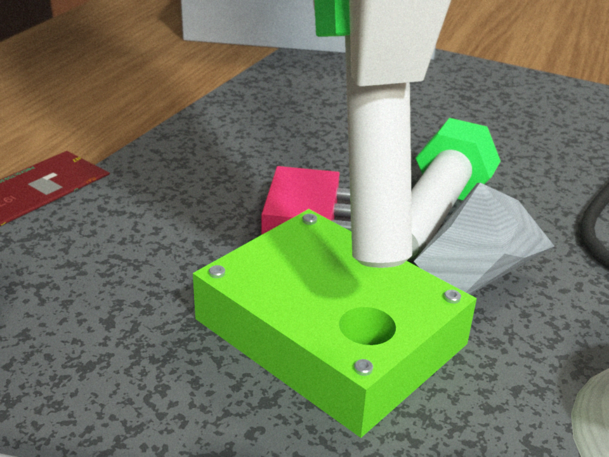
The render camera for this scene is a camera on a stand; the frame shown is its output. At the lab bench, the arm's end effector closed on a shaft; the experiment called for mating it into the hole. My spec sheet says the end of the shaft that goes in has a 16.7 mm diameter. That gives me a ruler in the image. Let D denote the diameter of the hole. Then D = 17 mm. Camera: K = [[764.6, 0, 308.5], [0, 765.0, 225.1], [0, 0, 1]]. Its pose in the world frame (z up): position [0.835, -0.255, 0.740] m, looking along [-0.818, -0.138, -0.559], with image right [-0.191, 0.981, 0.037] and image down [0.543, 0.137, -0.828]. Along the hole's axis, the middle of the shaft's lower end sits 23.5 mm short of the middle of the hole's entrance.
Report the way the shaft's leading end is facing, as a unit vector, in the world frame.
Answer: [0.34, 0.15, -0.93]
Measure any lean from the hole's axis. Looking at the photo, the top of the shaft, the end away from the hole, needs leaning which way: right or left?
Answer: right
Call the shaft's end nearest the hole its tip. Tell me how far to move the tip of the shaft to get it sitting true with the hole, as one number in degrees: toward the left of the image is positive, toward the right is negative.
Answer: 7°
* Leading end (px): (382, 261)
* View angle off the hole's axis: 49°
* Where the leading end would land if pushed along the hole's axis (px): (375, 324)
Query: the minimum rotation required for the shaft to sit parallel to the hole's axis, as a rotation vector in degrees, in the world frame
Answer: [-9, 20, 0]
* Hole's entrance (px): (367, 325)
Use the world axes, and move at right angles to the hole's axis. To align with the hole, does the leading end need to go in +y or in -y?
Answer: -y
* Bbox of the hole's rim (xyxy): [339, 307, 396, 344]
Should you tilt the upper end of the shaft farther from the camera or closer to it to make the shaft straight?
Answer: closer
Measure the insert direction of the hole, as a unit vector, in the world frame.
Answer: [0.00, 0.00, -1.00]
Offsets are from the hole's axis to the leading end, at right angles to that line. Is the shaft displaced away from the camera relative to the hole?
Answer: Yes
